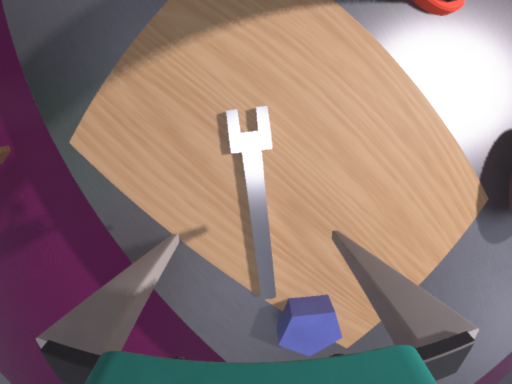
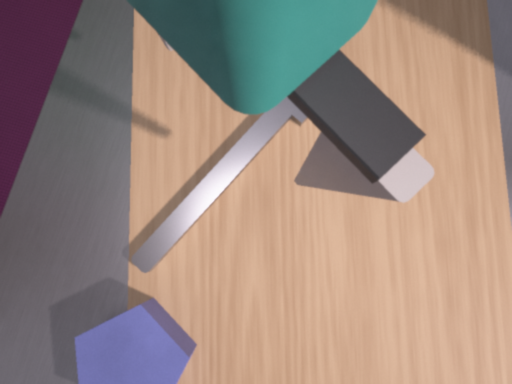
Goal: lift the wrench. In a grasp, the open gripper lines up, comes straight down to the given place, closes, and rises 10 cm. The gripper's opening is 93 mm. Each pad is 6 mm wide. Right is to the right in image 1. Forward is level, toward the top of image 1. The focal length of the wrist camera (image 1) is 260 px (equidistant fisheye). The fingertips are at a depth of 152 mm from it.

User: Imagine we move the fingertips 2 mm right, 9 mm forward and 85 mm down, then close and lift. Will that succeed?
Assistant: Yes

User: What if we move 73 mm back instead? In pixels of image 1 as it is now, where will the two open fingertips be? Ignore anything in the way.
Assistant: [192, 325] and [318, 323]

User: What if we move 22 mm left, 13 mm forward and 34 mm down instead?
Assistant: [160, 201] and [289, 198]

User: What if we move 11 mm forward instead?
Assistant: [176, 220] and [333, 217]

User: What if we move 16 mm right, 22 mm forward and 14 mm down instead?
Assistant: [206, 197] and [352, 194]
